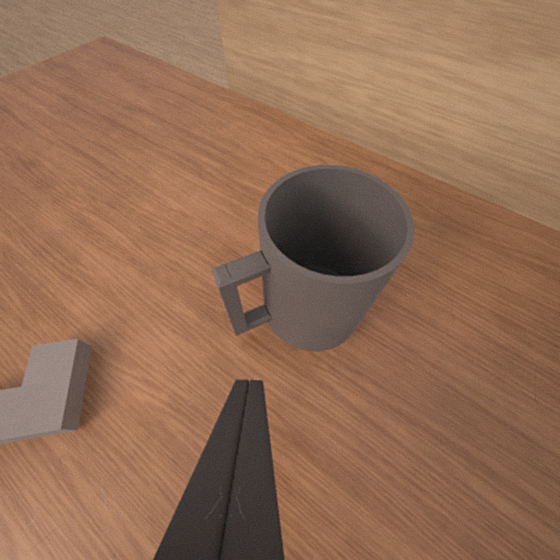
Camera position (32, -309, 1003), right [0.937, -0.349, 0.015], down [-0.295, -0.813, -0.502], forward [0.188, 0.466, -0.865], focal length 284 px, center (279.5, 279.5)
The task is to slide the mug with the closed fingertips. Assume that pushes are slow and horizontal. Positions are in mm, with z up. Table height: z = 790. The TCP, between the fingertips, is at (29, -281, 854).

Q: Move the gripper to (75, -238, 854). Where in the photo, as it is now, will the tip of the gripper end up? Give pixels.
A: (301, 287)

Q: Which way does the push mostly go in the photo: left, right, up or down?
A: up

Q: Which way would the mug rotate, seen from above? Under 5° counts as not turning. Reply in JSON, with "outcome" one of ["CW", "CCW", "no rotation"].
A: {"outcome": "no rotation"}

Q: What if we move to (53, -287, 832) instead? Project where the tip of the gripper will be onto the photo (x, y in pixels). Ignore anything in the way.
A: (295, 388)

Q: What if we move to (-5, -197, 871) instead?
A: (144, 254)
